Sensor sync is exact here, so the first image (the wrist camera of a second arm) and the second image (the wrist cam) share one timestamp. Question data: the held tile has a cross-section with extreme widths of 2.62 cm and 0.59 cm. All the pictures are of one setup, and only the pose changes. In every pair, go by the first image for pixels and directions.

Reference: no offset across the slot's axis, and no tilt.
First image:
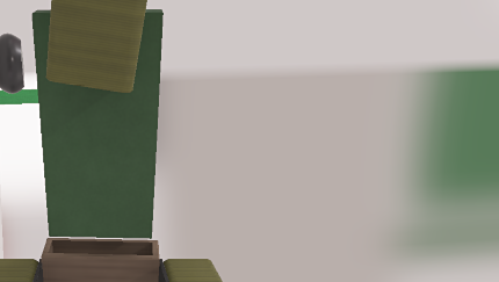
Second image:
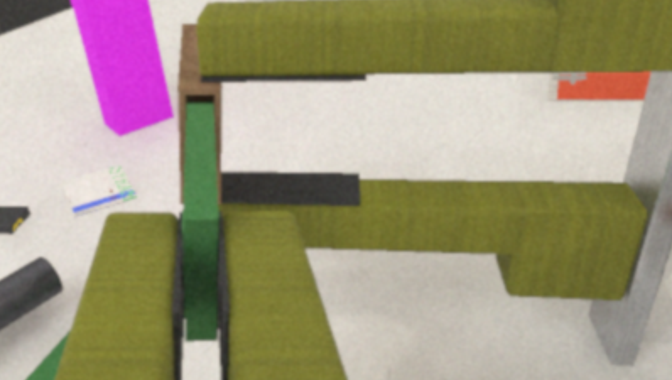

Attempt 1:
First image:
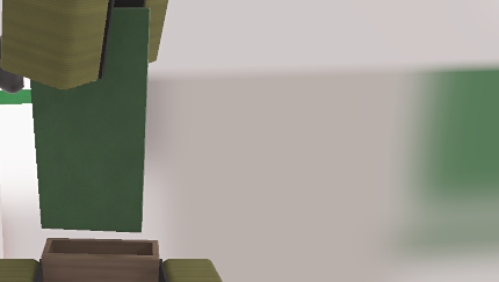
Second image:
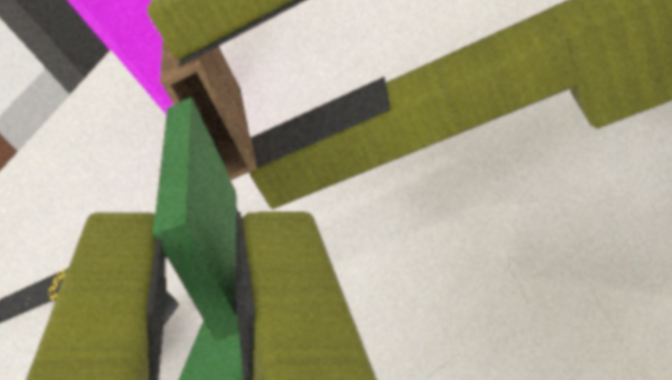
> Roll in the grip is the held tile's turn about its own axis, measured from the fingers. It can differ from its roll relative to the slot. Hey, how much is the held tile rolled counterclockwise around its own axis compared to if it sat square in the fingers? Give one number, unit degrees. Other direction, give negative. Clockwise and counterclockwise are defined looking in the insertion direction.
24
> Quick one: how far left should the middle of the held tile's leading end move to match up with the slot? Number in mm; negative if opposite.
-2.2
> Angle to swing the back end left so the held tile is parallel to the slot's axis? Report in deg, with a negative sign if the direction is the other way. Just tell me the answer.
0
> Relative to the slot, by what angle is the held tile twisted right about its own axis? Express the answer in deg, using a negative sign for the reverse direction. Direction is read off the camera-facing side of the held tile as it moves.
-3
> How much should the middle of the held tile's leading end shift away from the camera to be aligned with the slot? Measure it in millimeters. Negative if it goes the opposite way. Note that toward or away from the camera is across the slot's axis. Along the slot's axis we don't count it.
-3.6
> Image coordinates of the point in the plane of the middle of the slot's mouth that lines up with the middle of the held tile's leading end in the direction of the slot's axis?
(92, 241)

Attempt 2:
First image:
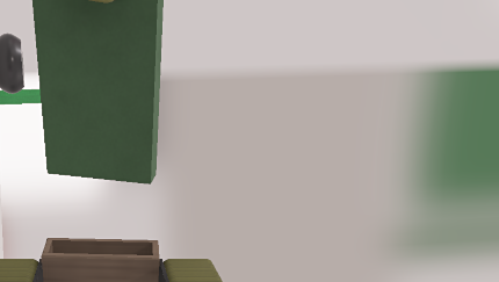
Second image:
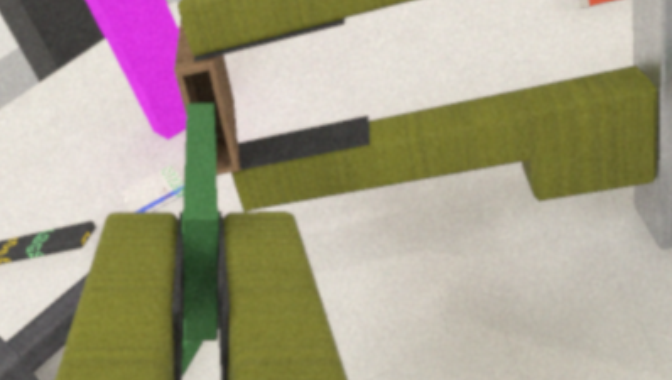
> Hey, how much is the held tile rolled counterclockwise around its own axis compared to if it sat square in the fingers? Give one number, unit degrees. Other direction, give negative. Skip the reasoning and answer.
0
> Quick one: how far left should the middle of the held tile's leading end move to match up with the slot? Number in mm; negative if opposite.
0.2
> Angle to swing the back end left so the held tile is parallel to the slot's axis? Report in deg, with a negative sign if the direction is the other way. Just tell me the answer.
-1
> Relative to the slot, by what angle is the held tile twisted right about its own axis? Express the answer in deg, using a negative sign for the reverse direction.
-14
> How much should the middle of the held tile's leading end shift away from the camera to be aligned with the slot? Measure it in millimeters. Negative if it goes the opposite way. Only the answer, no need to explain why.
-1.9
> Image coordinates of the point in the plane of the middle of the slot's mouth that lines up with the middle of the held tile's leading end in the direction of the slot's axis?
(101, 243)

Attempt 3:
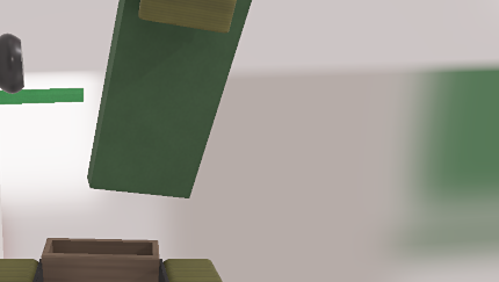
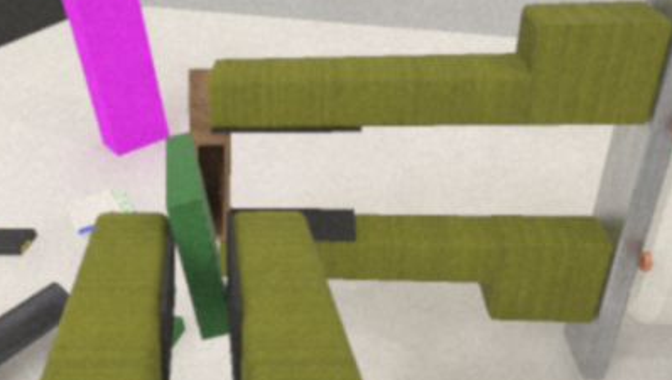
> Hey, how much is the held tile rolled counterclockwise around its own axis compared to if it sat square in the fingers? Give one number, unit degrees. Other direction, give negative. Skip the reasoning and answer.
13
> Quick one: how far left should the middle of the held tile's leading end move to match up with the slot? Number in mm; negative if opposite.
9.5
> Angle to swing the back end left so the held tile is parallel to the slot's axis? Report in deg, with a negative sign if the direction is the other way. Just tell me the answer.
11
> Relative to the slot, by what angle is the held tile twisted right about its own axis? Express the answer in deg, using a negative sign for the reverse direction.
13
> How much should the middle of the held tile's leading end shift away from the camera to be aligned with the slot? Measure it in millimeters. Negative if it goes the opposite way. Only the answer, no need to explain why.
-5.1
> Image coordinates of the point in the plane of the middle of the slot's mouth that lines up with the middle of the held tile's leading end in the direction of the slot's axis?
(136, 238)

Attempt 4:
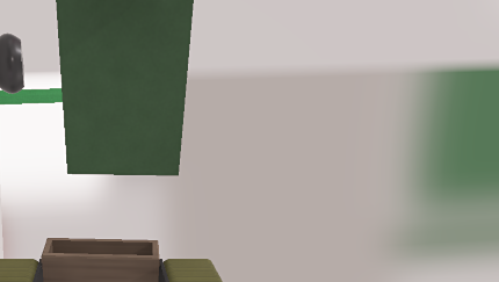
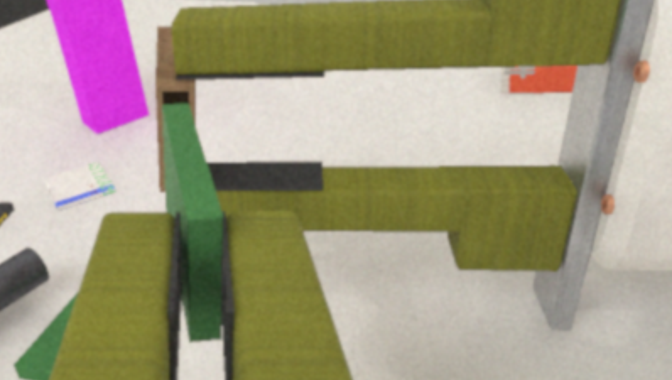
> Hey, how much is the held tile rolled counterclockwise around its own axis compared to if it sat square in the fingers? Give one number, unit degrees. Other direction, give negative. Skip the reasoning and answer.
0
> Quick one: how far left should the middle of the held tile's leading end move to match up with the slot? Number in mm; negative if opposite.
5.5
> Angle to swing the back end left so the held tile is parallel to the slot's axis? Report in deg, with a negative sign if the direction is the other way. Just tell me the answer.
0
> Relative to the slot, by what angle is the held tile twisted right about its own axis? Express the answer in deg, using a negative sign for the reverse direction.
0
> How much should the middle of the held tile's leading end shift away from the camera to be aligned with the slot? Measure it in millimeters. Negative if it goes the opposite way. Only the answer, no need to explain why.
0.1
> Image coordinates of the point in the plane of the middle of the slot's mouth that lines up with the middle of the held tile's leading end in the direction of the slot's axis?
(121, 247)

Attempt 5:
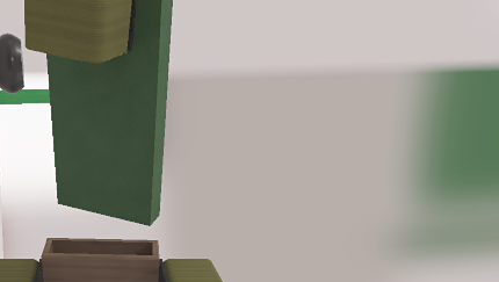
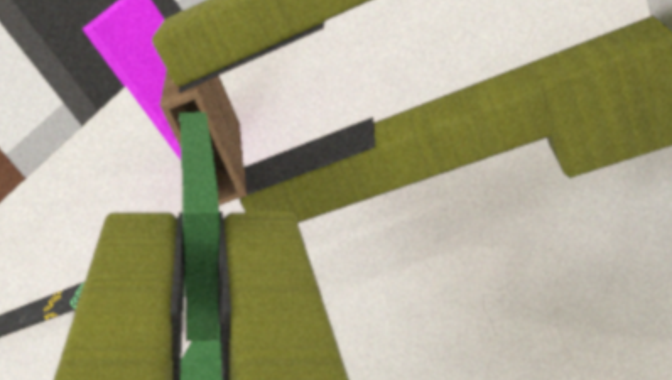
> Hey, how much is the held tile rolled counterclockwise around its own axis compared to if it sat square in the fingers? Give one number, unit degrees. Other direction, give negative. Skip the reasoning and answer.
0
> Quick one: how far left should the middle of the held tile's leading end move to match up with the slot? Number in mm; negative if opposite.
1.7
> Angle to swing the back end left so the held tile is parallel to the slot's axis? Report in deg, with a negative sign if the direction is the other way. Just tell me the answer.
0
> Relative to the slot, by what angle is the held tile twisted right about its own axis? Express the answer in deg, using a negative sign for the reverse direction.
-24
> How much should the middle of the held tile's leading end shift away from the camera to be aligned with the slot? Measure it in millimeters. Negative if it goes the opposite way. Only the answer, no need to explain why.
-1.8
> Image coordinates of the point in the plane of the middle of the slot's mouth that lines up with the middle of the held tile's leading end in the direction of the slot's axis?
(107, 244)
